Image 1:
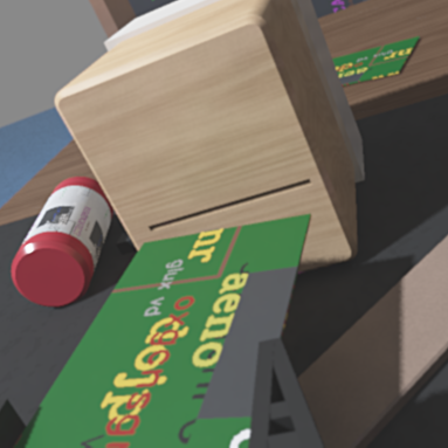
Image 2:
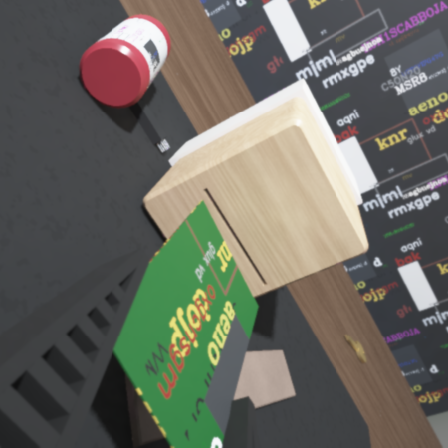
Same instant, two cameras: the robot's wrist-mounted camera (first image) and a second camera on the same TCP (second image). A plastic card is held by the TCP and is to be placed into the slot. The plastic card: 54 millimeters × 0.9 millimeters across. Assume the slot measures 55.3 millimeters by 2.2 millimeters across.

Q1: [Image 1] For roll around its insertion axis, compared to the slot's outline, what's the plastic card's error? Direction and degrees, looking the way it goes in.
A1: Clockwise 3.1°

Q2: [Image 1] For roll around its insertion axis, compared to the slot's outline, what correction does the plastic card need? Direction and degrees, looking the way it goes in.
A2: Counterclockwise 3.1°

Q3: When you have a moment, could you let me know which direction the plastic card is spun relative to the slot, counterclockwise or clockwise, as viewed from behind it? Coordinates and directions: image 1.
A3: Clockwise

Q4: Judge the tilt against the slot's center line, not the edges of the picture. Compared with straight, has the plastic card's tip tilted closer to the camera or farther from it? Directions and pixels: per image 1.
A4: Closer to the camera.

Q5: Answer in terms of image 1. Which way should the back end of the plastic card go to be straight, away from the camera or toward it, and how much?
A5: Toward the camera, 3.3 degrees.

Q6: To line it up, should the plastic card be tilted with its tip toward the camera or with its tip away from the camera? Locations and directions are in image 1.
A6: Tilt it 3.3° with its tip away from the camera.

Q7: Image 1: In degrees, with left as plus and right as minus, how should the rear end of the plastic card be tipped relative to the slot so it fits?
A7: -4.1°

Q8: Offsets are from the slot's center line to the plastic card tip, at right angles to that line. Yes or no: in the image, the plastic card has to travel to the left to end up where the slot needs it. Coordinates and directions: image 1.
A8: Yes

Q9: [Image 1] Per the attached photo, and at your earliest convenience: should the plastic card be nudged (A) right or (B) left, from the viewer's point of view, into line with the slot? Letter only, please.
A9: B

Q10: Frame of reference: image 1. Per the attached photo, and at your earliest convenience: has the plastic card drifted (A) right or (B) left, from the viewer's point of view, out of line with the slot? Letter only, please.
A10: A
